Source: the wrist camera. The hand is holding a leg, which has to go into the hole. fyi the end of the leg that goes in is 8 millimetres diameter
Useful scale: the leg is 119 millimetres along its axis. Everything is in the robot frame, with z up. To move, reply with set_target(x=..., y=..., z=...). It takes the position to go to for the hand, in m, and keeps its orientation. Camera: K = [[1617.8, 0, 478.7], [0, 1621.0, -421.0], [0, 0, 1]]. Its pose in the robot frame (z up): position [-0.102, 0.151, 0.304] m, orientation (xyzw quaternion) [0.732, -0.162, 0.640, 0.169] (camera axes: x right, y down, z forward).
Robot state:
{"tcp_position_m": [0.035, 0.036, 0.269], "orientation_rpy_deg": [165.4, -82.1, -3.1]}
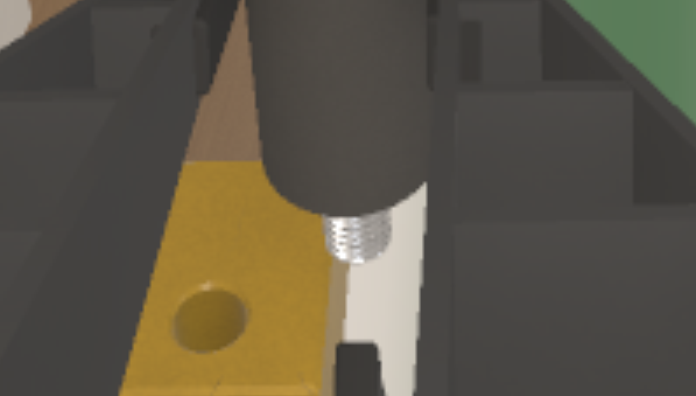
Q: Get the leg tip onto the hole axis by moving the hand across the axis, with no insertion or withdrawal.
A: set_target(x=0.030, y=0.036, z=0.251)
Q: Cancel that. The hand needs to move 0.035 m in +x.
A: set_target(x=0.070, y=0.036, z=0.269)
